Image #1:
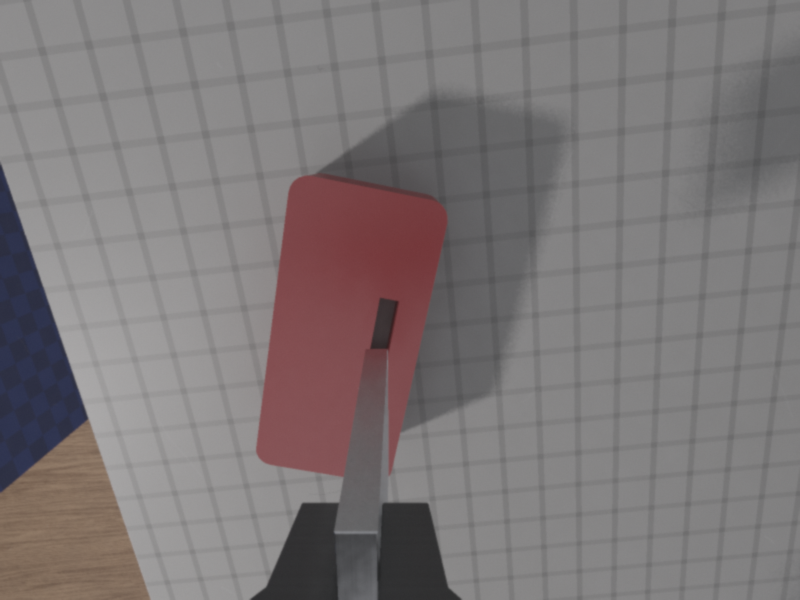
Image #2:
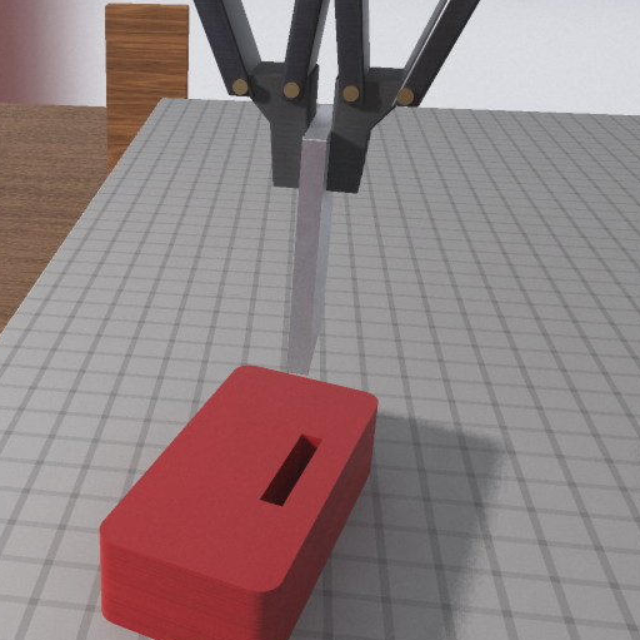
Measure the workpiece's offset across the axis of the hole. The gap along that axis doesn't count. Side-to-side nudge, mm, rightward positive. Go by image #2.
-1.2 mm

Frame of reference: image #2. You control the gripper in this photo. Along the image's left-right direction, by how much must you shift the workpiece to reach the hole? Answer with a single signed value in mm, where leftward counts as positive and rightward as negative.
+1.2 mm

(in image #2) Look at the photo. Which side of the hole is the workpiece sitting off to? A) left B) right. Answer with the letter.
B

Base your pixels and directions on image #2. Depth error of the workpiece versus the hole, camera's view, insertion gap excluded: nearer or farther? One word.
nearer

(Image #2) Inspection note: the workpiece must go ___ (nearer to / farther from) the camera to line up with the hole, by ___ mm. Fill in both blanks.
Farther from, 0.7 mm

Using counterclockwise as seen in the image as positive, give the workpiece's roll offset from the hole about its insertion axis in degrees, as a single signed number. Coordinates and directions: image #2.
11.1
